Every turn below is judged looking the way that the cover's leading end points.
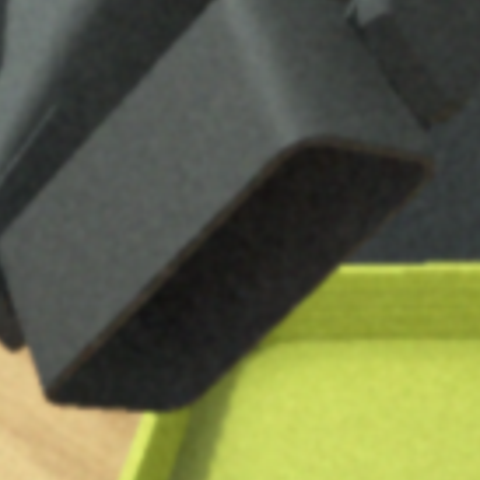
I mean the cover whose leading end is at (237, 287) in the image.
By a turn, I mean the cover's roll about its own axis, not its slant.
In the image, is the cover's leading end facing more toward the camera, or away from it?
toward
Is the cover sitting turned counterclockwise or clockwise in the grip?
clockwise
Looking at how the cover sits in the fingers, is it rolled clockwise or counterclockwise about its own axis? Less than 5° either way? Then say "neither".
clockwise
